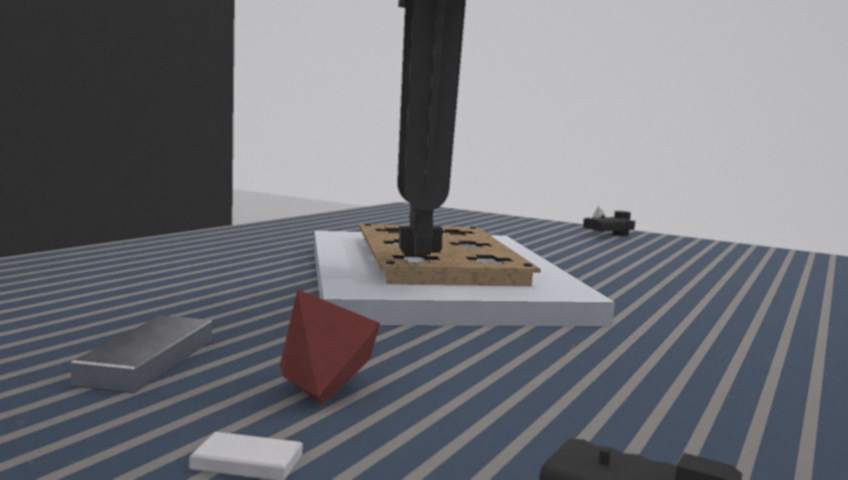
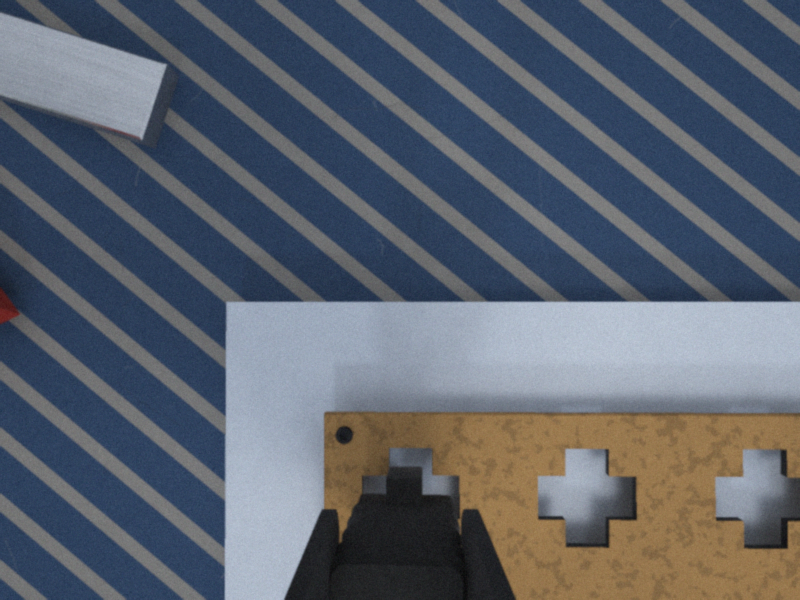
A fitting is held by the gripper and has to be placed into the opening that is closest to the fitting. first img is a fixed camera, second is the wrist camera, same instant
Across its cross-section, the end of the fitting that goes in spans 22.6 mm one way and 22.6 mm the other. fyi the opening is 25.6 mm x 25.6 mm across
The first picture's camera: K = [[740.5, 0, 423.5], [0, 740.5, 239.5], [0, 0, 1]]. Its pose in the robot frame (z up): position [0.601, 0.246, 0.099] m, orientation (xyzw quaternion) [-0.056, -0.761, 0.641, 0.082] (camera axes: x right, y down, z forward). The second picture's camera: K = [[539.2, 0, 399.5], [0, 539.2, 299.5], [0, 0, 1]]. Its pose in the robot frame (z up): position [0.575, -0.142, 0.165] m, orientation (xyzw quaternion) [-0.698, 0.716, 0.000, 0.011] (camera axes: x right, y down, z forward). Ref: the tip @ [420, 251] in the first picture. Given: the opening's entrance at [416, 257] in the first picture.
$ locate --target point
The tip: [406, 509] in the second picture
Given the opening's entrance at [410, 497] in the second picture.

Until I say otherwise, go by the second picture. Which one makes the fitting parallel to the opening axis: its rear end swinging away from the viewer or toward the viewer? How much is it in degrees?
away, 2°

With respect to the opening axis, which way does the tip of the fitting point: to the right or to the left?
right

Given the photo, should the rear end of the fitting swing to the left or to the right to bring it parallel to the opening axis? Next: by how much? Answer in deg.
right, 2°

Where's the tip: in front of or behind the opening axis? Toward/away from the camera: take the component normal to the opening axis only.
behind
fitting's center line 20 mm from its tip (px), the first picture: [421, 215]
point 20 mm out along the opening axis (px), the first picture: [418, 221]
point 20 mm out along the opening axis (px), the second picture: [411, 528]
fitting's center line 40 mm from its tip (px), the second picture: [397, 584]
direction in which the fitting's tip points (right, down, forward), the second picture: [0.05, 0.05, 1.00]
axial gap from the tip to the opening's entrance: 3.6 mm
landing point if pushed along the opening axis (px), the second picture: [406, 503]
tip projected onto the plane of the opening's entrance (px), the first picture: [419, 258]

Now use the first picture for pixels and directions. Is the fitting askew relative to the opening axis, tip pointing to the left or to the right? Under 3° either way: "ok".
ok
